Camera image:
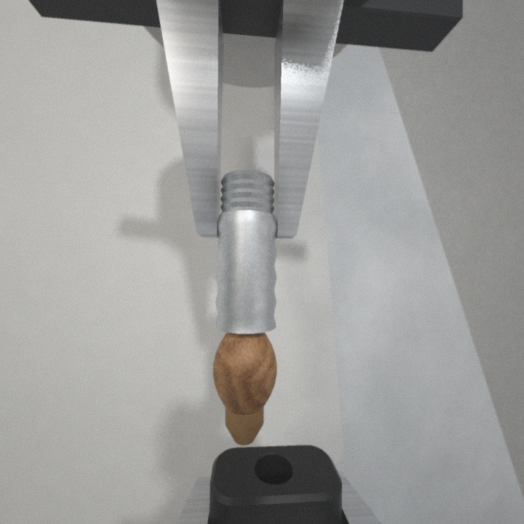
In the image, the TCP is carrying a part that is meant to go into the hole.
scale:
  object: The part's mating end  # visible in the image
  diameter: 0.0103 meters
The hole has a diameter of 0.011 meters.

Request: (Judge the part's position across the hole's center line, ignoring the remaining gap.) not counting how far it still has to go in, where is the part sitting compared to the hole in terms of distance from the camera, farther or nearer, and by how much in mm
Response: nearer, 6 mm
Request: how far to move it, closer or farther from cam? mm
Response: farther, 6 mm
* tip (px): (244, 438)
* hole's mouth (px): (273, 467)
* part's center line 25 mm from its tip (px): (245, 344)
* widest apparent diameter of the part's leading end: 20 px
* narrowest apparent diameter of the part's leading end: 14 px
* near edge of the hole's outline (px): (274, 483)
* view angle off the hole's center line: 52°
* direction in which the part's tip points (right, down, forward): [-0.01, 1.00, -0.03]
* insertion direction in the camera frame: [-0.02, 1.00, -0.03]
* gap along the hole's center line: 12 mm
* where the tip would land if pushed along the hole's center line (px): (243, 482)
